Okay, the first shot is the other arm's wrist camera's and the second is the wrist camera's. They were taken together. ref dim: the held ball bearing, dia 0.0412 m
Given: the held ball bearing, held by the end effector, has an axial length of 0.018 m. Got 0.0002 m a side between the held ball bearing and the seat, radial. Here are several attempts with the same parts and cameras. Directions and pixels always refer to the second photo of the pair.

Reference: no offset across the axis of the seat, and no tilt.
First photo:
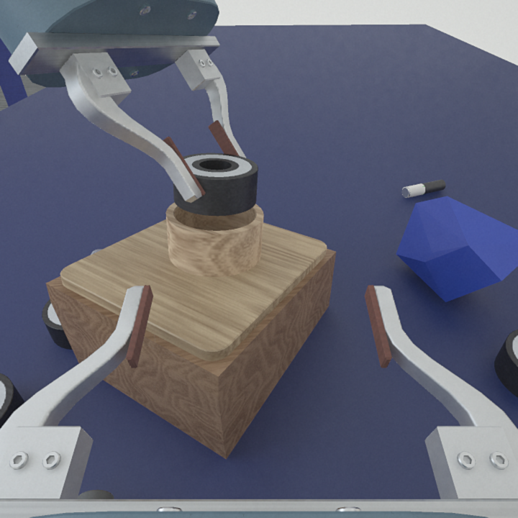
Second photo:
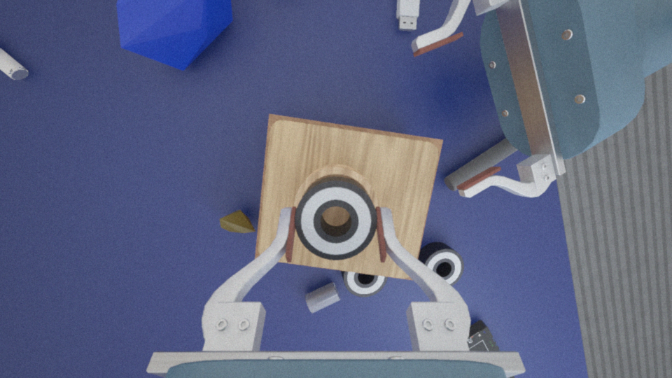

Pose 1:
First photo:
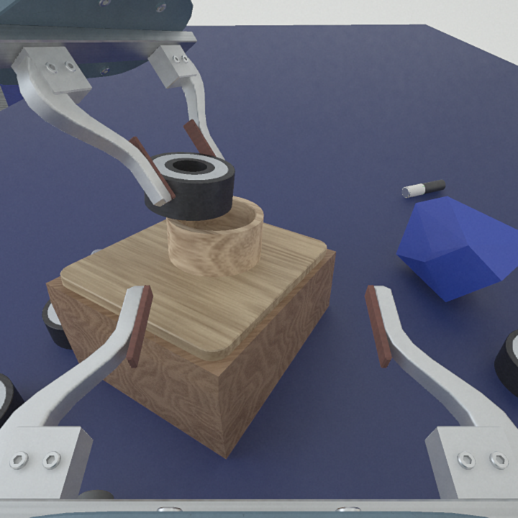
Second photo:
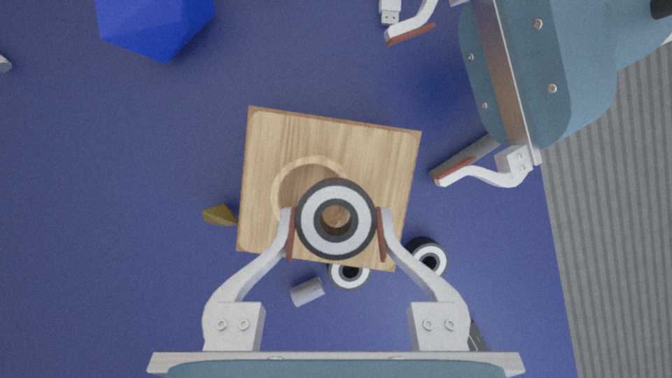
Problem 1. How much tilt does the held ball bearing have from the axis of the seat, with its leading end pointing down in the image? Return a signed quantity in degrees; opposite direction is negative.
3

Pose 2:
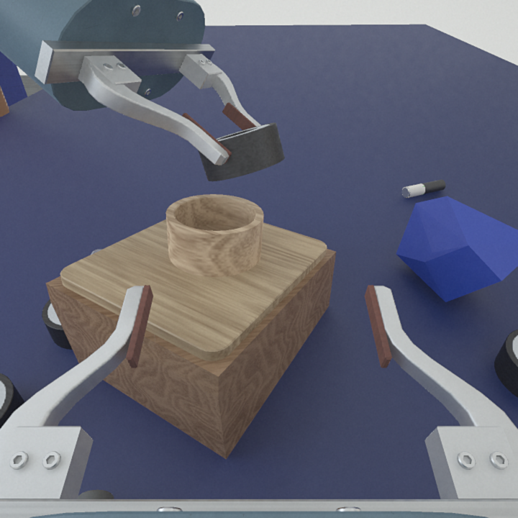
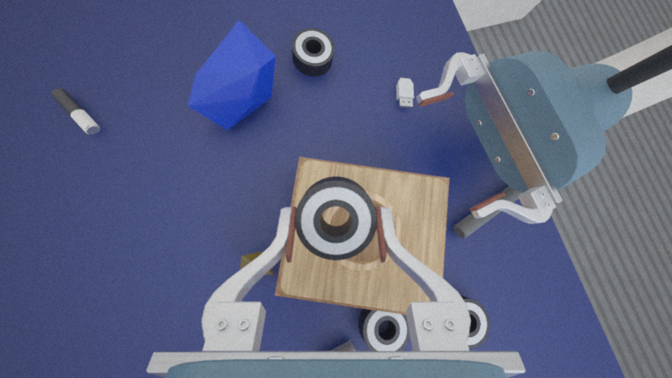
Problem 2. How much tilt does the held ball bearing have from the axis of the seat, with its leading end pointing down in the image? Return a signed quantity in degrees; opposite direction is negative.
-21

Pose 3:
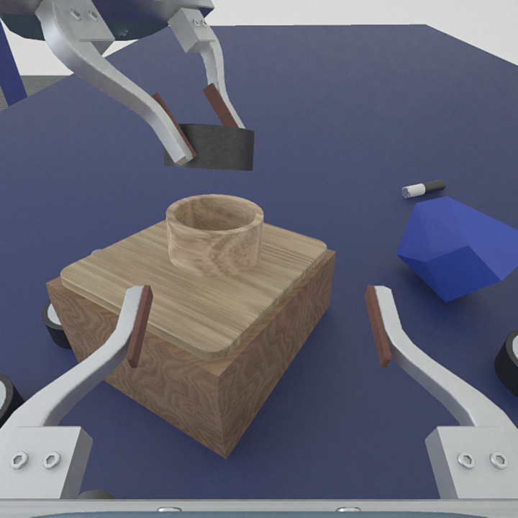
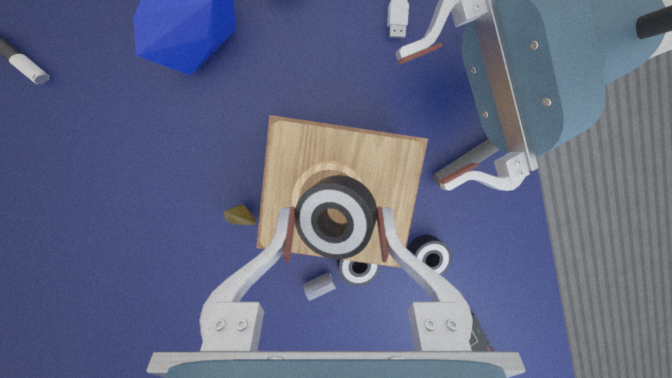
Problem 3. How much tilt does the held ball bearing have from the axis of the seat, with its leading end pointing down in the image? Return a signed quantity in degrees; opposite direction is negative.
-7

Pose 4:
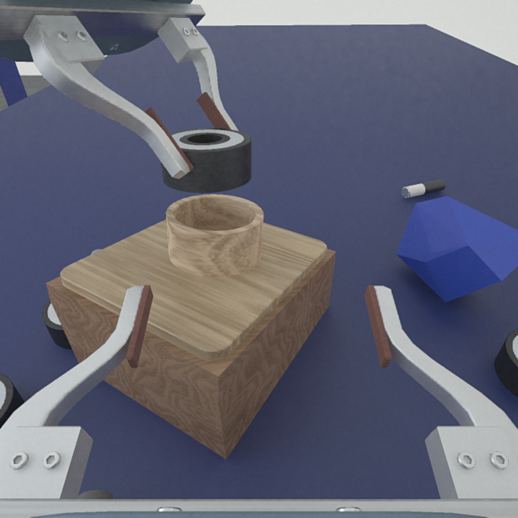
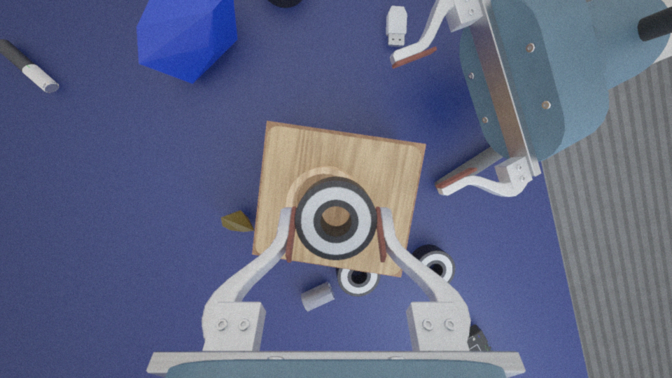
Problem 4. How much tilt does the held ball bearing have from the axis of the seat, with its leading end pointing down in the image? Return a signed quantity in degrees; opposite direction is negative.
-3

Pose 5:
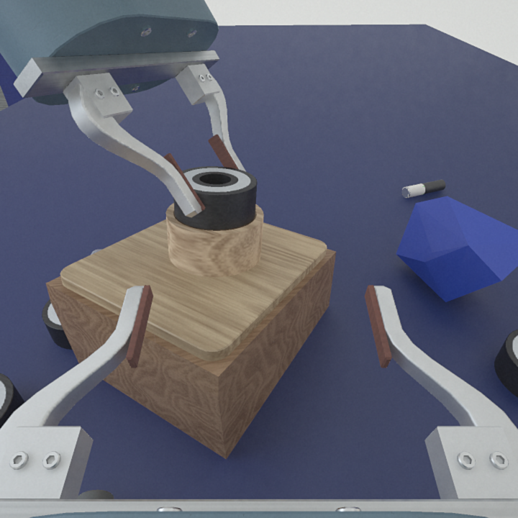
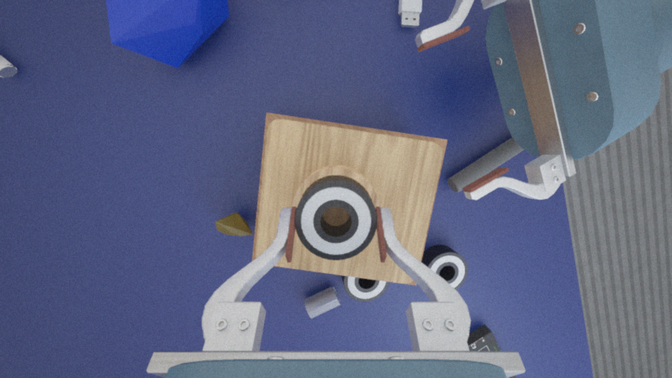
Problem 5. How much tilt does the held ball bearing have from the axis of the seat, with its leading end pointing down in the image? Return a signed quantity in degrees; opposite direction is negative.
0
